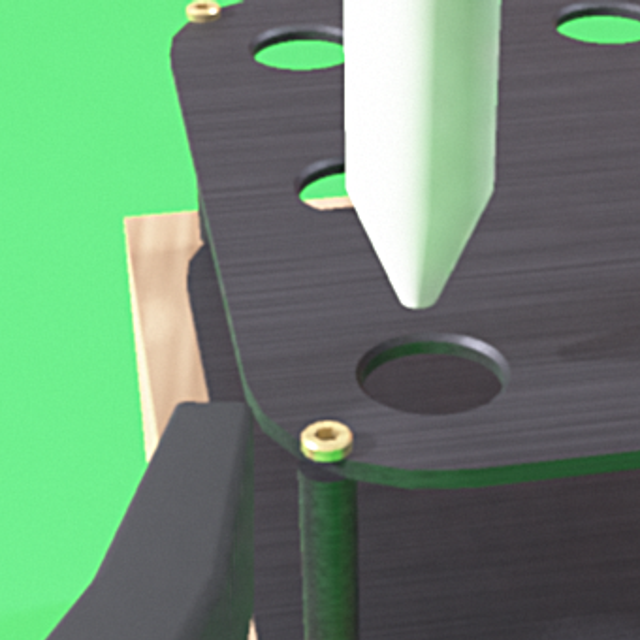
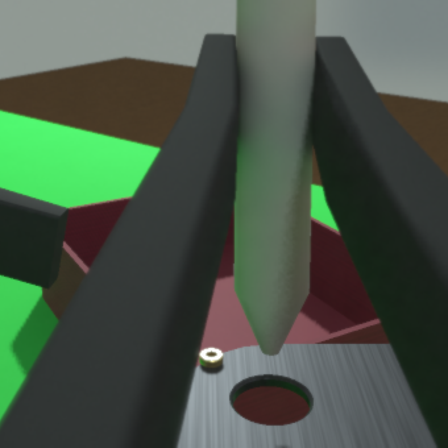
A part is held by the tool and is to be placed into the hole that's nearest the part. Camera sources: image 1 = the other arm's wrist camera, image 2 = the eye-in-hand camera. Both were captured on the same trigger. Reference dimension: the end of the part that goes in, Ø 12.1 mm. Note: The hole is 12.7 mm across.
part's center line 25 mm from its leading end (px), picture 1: (422, 22)
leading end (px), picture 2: (270, 350)

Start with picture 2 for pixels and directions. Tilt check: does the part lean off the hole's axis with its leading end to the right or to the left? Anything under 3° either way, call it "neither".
neither
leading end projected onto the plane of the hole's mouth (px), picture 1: (418, 374)
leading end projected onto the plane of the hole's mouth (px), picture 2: (269, 393)

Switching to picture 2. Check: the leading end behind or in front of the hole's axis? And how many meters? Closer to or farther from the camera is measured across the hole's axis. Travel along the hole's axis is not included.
behind, 0.001 m

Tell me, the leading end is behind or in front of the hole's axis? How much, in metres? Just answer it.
behind, 0.001 m

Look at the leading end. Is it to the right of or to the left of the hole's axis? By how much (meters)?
0.000 m
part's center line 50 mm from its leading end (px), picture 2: (275, 49)
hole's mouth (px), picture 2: (271, 398)

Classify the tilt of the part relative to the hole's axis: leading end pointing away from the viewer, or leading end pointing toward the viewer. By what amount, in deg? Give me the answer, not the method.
0°

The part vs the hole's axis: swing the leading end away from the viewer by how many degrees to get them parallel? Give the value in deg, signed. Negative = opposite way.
0
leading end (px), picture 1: (418, 299)
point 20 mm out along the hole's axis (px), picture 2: (273, 283)
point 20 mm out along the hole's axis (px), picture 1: (435, 167)
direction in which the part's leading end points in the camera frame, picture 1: [0.01, 0.82, 0.57]
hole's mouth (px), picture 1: (432, 372)
